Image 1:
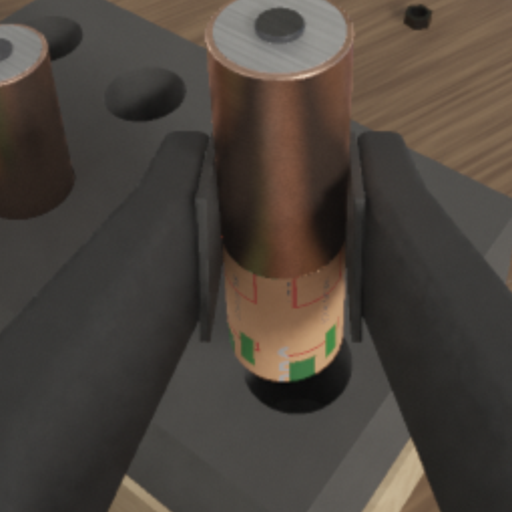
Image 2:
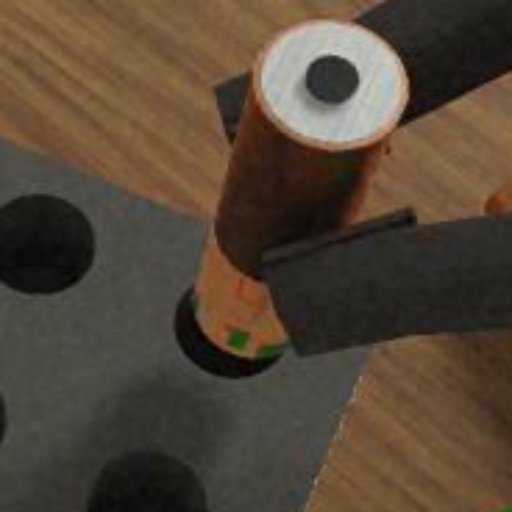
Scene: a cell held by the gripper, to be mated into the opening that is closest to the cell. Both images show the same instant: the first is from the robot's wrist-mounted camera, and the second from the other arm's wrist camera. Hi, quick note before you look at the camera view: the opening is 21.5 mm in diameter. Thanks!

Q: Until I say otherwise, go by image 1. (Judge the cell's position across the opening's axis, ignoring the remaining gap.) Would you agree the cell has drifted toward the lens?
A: Yes

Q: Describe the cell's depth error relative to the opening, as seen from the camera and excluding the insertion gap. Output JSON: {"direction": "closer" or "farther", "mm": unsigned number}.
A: {"direction": "closer", "mm": 1.4}

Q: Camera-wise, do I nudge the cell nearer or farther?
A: farther

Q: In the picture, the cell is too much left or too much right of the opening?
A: Too much left

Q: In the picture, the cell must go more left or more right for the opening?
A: More right
